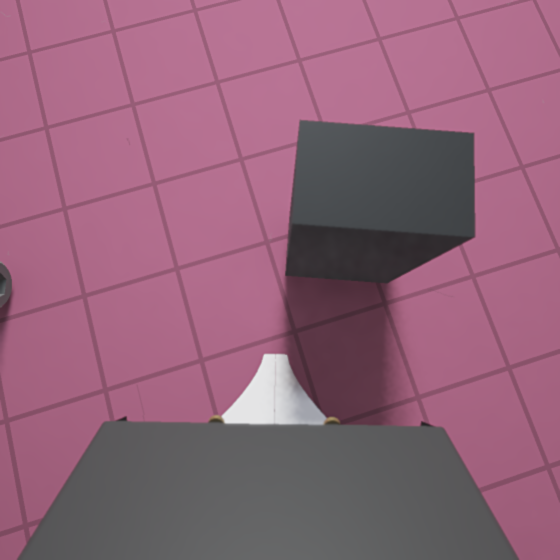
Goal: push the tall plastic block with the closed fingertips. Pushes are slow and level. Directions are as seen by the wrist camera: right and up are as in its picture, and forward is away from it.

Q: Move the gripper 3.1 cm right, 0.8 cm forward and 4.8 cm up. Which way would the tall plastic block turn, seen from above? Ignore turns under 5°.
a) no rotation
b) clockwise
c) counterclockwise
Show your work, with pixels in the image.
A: The push goes from [275, 357] to [339, 255].
In the image, it goes mostly up.
The center of mass is at [354, 222]. Projected to the push's height, it's at [341, 243].
The push's line passes through the center of mass.
Pushing up, through the center of mass, slides it with almost no turn.
Answer: a

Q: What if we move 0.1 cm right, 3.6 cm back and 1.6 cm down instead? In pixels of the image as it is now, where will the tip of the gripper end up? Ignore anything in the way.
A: [277, 422]
